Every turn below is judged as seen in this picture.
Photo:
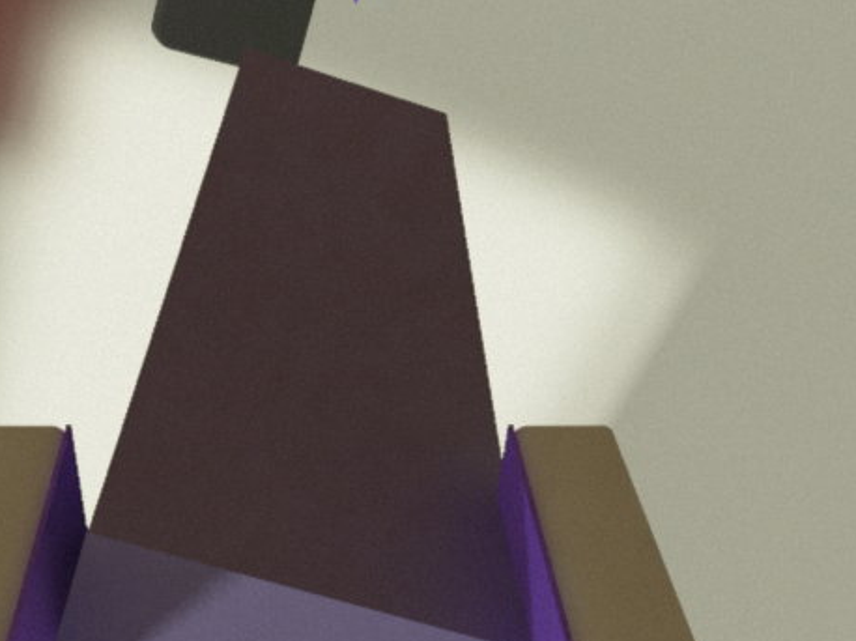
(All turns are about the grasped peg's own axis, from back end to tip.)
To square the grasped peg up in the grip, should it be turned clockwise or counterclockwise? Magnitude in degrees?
17.4° counterclockwise
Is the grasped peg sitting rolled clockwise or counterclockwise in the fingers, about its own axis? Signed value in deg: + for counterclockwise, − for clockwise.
-17.4
